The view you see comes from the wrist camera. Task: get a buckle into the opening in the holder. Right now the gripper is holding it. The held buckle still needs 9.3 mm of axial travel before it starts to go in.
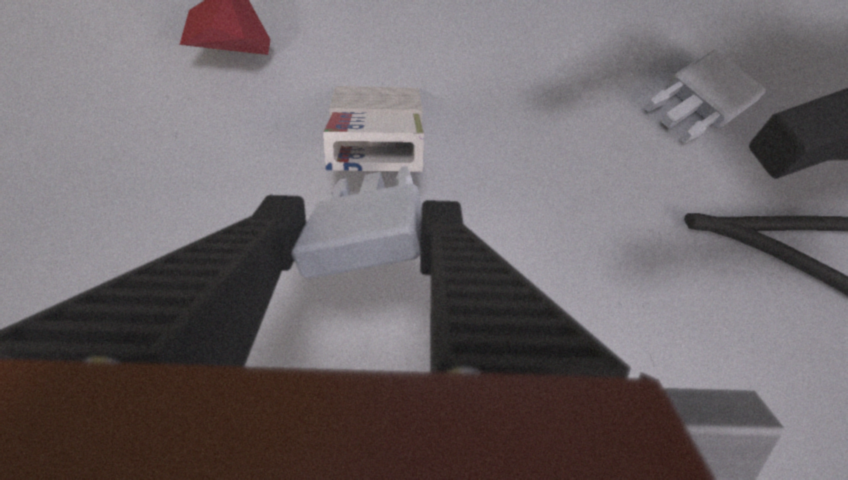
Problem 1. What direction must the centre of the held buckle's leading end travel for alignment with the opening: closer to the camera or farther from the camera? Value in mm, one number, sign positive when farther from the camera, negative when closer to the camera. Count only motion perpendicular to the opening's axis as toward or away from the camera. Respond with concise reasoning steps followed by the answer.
Tip at (375, 180), opening at (374, 152)
Gap along the axis ≈ 9.3 mm
Pushed straight in, it lands at (376, 169)
Its miss has a component of 16.9 px farther from the camera
Scale that way ≈ 3.42 px/mm
Offset = 16.9 / 3.42 = 4.9 mm
Answer: -4.9
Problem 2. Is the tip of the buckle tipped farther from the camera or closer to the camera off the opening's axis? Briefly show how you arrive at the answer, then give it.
If it were straight, the buckle would be seen about 20° from end-on
It's seen about 22° from end-on
Its tail end leans 22 - 20 = 2° farther from the camera, so its tip points closer to the camera
Answer: closer
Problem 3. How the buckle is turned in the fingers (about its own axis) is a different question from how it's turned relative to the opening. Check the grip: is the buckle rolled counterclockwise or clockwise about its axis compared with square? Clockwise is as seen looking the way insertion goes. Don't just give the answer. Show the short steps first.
Across its tip, its midline runs from (341, 187) to (409, 173)
Square in the fingers, that would run from (339, 179) to (410, 181)
So it's rolled about 14° counterclockwise
Answer: counterclockwise
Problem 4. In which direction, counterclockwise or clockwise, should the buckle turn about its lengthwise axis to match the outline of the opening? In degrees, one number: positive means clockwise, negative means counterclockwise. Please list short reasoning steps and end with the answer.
Across its tip, its midline runs from (341, 187) to (409, 173)
Matched to the opening, that would run from (339, 179) to (410, 181)
So it's rolled about 14° counterclockwise
Answer: +14
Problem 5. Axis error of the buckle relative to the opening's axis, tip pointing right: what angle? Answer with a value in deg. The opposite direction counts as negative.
+4
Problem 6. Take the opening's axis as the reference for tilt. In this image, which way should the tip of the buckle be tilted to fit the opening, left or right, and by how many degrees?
Left, 4 degrees
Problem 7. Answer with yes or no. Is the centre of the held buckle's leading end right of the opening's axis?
yes
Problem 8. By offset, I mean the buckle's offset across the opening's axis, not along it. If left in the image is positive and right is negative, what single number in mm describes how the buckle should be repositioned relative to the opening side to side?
+0.9 mm
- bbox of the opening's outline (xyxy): [333, 140, 414, 163]
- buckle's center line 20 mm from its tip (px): (366, 212)
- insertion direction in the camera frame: [-0.07, -0.46, 0.89]
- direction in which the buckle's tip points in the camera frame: [0.01, -0.48, 0.88]
